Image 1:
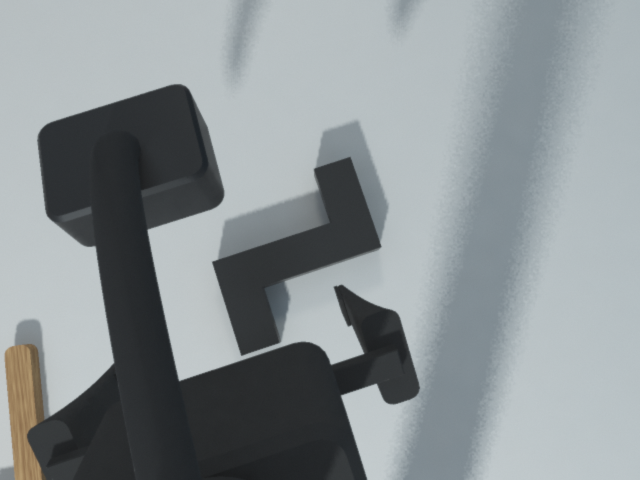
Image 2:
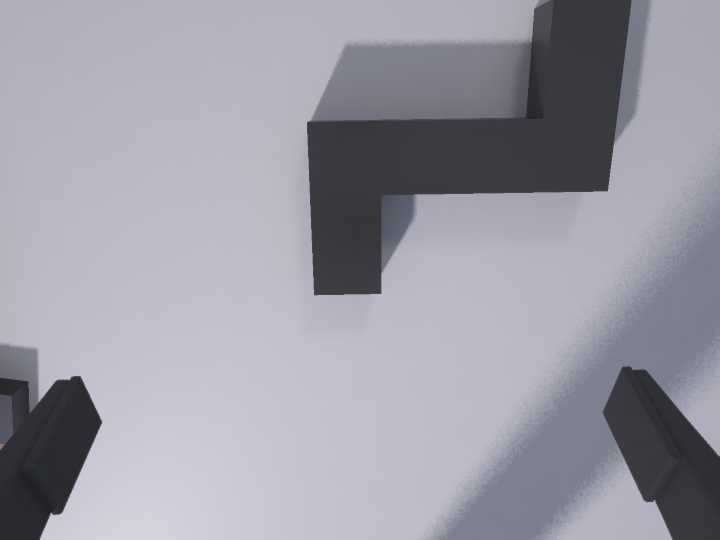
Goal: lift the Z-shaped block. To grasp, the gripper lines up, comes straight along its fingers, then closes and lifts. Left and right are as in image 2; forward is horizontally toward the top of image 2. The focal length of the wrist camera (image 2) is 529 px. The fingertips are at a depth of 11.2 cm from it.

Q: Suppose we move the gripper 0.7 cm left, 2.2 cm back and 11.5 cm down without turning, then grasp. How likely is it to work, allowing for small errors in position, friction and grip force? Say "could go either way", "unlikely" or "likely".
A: unlikely

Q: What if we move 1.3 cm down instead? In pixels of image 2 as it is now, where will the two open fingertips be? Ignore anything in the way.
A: (119, 368) and (584, 360)

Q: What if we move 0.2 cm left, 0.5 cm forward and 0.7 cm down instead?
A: (98, 361) and (591, 353)

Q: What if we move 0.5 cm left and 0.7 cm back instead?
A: (74, 429) and (583, 419)

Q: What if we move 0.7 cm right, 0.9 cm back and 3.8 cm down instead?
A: (185, 356) and (568, 349)

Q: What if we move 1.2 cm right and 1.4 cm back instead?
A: (160, 455) and (657, 445)

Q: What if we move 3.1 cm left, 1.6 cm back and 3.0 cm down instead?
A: (38, 395) and (441, 388)
